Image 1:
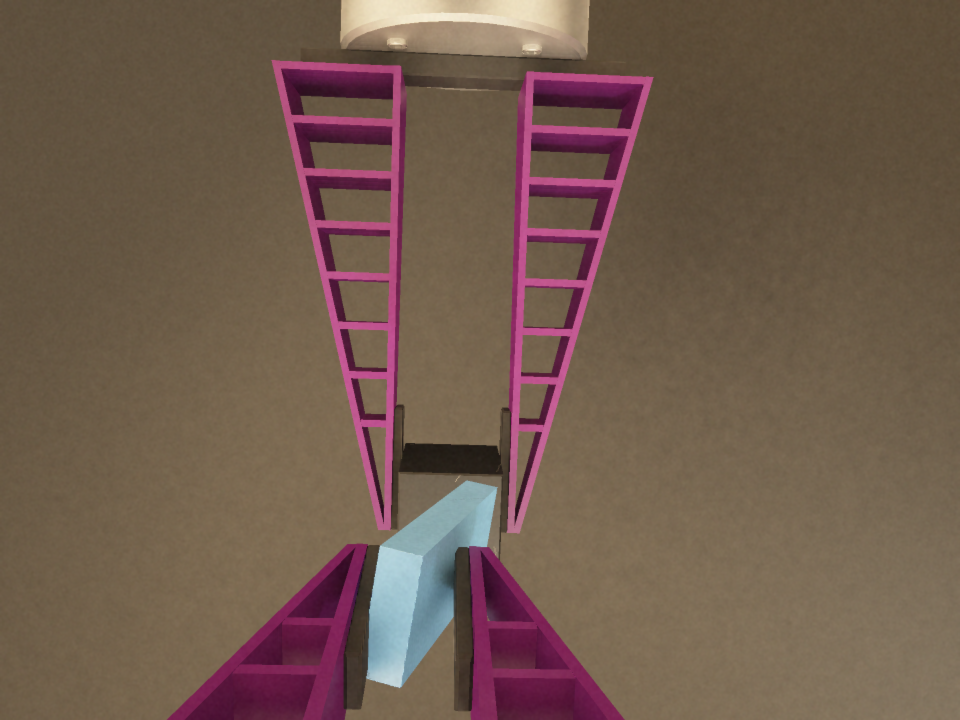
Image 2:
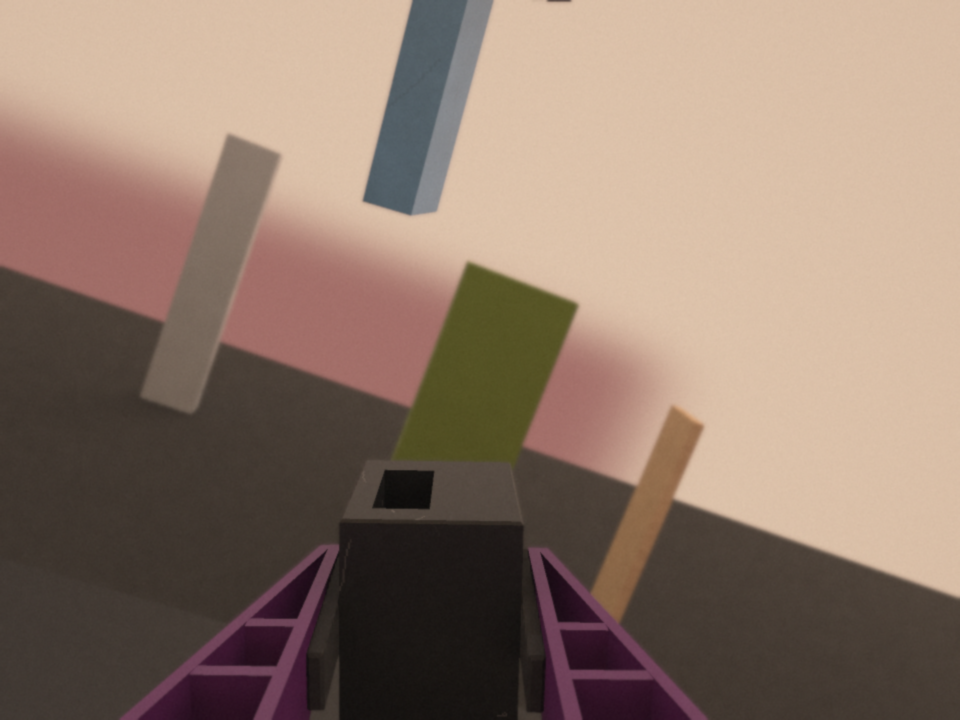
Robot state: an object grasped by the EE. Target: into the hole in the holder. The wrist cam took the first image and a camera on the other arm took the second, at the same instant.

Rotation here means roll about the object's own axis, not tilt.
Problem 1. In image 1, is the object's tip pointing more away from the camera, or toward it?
away
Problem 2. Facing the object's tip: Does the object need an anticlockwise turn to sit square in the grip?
no
